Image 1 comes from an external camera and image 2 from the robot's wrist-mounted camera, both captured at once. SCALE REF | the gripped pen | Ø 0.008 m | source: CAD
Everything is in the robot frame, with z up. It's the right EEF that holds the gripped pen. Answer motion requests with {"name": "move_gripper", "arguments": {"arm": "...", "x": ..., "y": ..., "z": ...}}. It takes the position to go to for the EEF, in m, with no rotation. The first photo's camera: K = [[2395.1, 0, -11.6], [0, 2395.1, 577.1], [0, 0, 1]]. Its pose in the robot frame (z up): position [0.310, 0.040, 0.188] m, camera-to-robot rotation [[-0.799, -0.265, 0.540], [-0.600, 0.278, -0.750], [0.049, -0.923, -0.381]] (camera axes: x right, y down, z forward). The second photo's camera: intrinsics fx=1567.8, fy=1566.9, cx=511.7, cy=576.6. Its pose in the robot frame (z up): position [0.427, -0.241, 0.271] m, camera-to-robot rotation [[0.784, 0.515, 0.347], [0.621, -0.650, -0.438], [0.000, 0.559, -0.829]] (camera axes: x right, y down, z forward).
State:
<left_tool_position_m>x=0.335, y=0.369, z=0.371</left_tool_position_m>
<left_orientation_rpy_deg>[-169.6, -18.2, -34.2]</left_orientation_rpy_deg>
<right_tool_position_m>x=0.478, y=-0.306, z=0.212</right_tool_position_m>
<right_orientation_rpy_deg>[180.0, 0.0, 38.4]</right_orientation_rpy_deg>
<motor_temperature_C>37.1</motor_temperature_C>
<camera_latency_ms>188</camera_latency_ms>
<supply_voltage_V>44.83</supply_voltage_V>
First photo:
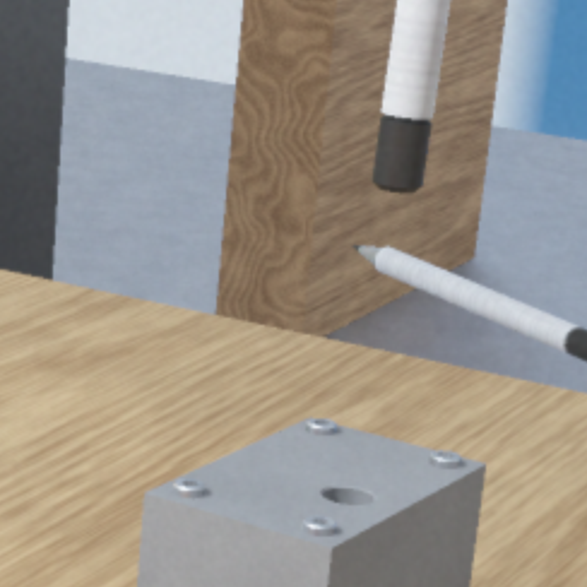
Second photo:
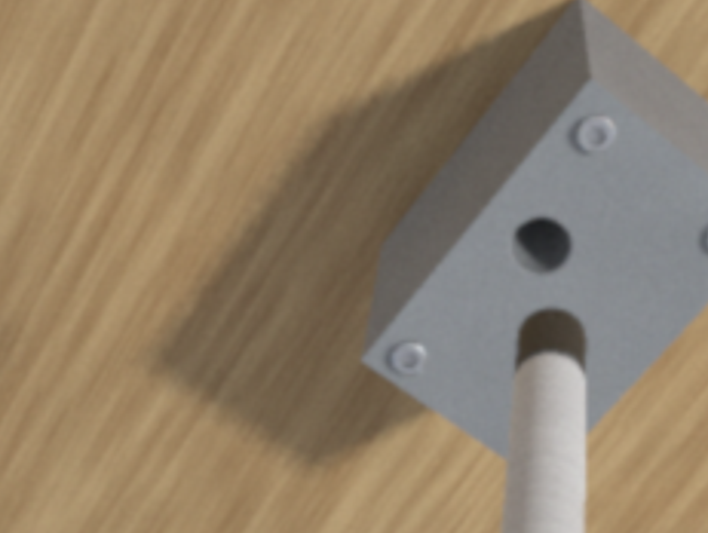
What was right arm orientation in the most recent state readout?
[180.0, 0.0, 38.4]
